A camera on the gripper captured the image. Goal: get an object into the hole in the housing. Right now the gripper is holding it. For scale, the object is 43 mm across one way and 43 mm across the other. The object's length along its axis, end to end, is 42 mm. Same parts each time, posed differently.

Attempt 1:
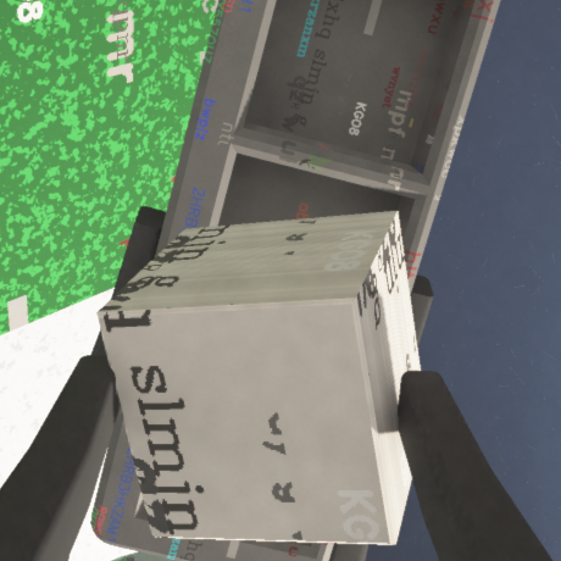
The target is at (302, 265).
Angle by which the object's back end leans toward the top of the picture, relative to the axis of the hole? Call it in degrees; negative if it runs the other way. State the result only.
-7.9

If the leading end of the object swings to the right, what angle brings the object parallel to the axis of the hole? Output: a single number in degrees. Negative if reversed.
-17.8
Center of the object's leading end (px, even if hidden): (306, 320)

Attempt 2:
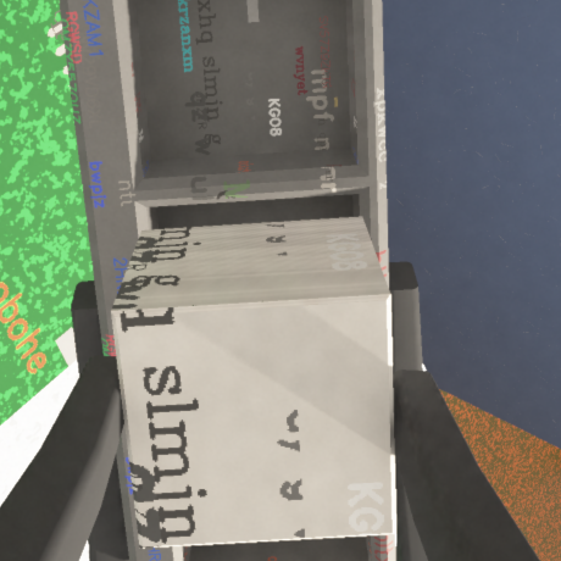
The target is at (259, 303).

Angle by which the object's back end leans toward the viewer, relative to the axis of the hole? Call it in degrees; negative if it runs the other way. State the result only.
0.0

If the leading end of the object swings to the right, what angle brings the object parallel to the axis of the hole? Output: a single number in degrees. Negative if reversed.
0.1
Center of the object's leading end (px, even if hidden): (259, 323)

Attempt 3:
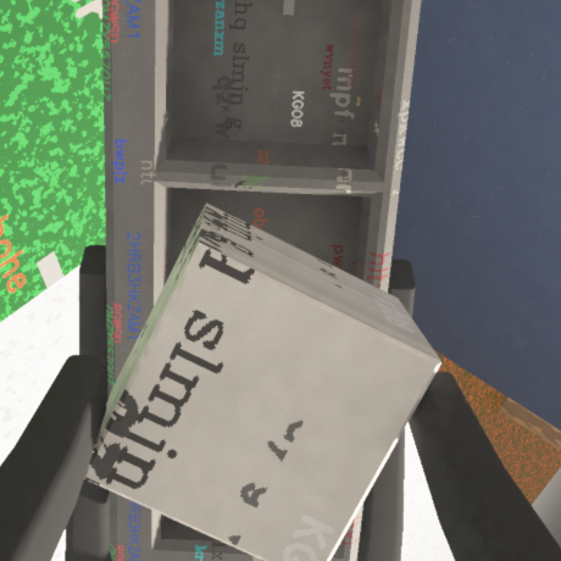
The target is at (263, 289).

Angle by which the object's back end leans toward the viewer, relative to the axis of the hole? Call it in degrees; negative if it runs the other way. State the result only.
12.6

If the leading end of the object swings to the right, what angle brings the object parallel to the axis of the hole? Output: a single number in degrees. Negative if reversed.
1.7
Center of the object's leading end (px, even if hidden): (254, 342)

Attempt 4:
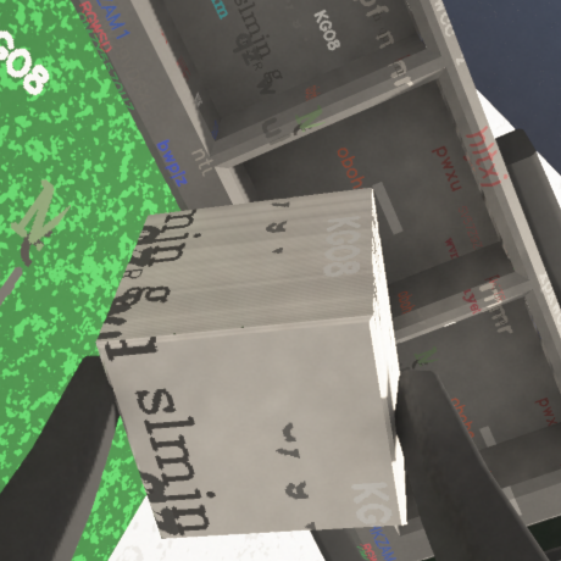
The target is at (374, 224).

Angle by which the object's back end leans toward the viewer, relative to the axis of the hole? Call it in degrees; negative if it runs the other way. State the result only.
-7.1

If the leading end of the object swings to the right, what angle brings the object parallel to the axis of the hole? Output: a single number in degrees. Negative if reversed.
-4.0
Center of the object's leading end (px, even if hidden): (278, 294)
